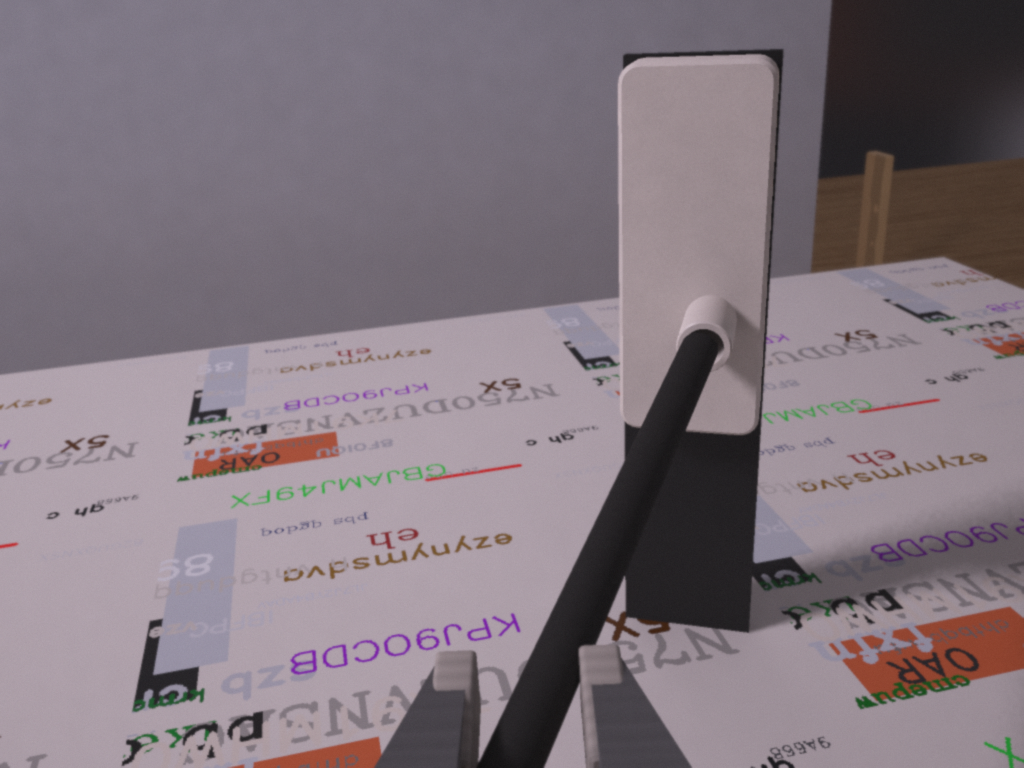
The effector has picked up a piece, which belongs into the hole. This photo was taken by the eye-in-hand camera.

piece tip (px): (699, 348)
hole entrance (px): (703, 347)
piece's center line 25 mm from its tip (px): (670, 412)
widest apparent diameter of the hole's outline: 41 px
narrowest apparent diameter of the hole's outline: 37 px
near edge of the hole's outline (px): (708, 329)
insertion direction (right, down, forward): [0.27, -0.40, 0.88]
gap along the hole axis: 6 mm
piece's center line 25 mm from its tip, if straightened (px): (688, 394)
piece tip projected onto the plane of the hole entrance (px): (702, 339)

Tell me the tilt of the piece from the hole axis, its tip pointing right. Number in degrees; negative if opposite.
6

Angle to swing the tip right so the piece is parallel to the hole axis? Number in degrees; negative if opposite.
-6

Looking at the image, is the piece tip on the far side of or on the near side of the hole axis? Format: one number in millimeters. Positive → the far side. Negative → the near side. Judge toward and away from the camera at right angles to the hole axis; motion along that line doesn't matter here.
-2

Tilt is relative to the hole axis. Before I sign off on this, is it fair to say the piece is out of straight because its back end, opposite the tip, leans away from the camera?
Yes

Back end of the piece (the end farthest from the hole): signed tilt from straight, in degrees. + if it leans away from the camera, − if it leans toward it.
12°
